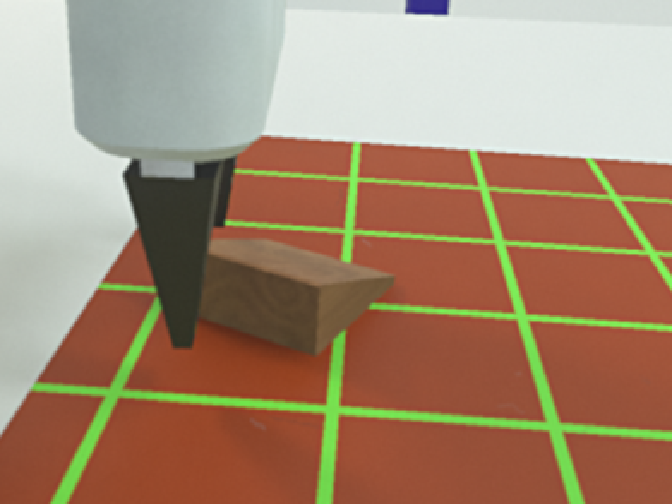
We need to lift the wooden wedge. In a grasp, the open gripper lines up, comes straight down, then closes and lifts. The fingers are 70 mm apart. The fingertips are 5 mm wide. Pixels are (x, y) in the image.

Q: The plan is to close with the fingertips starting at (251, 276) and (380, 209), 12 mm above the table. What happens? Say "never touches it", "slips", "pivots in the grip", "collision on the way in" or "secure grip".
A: collision on the way in
